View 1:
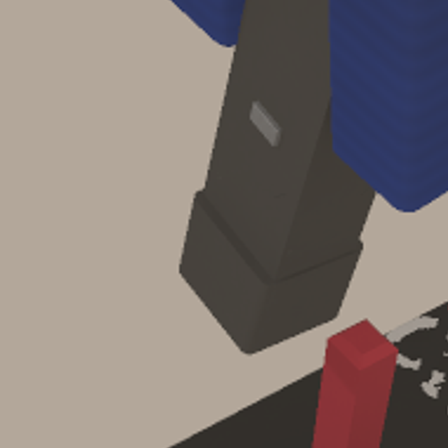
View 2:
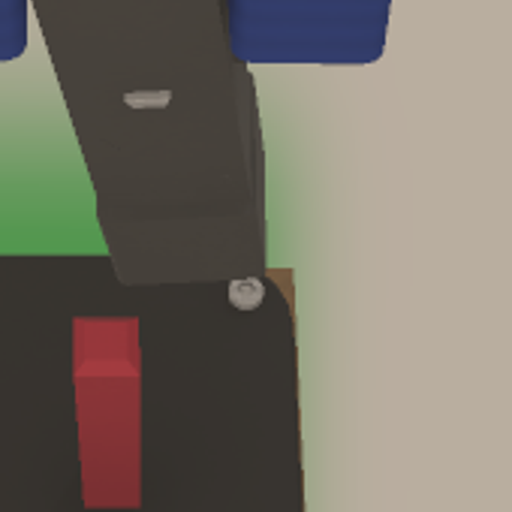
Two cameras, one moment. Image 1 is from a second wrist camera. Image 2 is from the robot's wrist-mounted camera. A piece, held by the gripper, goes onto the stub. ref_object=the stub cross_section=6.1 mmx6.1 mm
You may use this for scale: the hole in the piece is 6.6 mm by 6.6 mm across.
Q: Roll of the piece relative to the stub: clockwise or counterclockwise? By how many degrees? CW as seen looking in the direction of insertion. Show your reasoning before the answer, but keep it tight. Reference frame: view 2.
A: Across its leading end, its midline runs from (117, 219) to (265, 210)
Matched to the stub, that would run from (117, 220) to (265, 209)
So it's rolled about 1° clockwise
So: Clockwise, 1 degree

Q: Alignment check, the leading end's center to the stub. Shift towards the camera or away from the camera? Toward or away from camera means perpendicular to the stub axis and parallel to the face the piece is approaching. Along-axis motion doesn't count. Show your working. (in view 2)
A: View 2: leading end at (191, 215), stub at (106, 340)
View 1: leading end at (258, 294), stub at (364, 337)
Let g be the gap along the axis, d the offset away from view 2's camera, and s the offset to the right in view 2
s ≈ 7.8 mm
In view 2 it looks 11.1 mm out along the axis: 0.48 g + 0.87 d - 0.04 s = 11.1
In view 1 it looks 2.6 mm out along the axis: 0.71 g - 0.51 d + 0.49 s = 2.6
Solving: g = 5.5 mm, d = 10.1 mm
So: Towards

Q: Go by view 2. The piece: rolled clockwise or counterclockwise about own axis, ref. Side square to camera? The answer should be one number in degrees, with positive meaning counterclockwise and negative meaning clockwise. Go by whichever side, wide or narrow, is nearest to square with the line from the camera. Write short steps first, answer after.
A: Across its leading end, its midline runs from (117, 219) to (265, 210)
Square to the camera, that would run from (119, 232) to (264, 197)
So it's rolled about 12° clockwise
So: -12

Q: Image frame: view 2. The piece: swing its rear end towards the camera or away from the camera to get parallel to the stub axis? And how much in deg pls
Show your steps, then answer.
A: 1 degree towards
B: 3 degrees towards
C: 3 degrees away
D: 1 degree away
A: If it were straight, the piece would be seen about 33° from end-on
It's seen about 30° from end-on
Its rear end leans 33 - 30 = 3° towards the camera, so its leading end points away from the camera
So: C

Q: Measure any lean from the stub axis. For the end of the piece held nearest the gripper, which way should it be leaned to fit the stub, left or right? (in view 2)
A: right

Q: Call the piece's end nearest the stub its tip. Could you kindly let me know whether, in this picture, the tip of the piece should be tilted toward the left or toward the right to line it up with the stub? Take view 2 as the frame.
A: The tip should be tilted toward the left.
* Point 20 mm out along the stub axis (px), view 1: (386, 204)
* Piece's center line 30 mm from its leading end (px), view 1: (320, 85)
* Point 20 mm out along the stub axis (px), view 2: (101, 219)
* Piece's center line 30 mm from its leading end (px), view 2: (144, 12)
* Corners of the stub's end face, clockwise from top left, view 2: (84, 321), (127, 321), (128, 360), (85, 360)
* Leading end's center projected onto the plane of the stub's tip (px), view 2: (190, 247)
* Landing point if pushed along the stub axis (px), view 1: (256, 328)
